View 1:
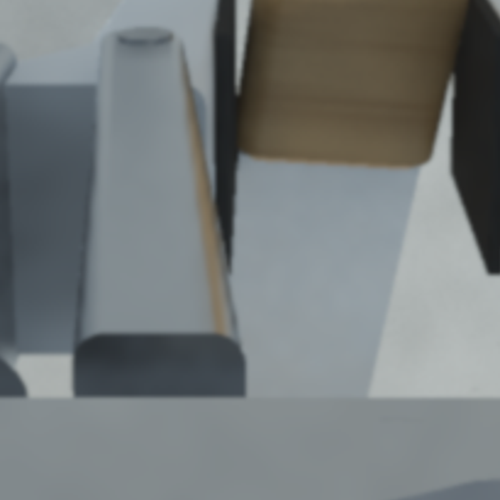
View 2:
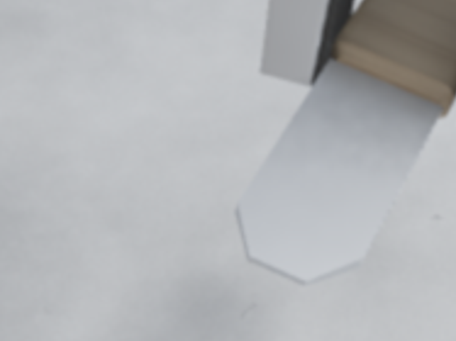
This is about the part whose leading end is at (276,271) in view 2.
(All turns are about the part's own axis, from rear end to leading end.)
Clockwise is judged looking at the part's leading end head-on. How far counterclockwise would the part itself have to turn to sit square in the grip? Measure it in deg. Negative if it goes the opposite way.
4
